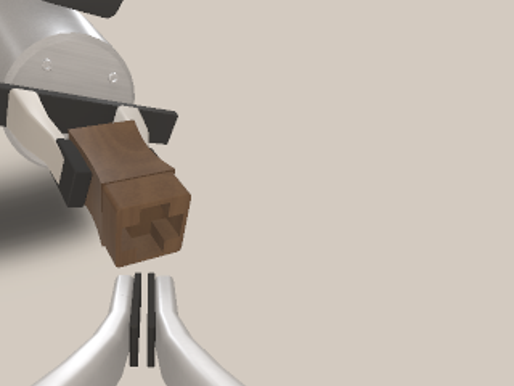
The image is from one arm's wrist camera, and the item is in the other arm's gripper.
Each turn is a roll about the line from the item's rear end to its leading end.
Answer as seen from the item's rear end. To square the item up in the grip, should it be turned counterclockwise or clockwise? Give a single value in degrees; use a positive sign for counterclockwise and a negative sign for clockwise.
15
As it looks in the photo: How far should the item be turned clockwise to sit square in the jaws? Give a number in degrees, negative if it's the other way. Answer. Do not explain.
15
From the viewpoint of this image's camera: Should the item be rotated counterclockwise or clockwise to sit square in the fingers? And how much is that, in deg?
clockwise, 15°
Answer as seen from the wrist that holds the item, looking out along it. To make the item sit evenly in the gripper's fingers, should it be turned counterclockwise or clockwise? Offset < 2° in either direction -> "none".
counterclockwise
